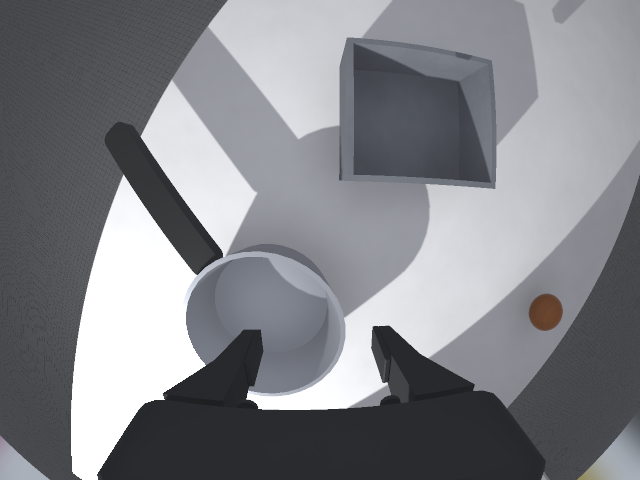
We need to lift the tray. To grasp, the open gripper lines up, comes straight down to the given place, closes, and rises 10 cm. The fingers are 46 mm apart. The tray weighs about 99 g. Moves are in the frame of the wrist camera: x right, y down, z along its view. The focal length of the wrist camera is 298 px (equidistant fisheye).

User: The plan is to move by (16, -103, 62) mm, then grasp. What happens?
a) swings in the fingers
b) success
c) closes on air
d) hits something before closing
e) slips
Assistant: b

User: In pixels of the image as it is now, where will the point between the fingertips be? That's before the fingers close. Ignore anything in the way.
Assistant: (343, 142)
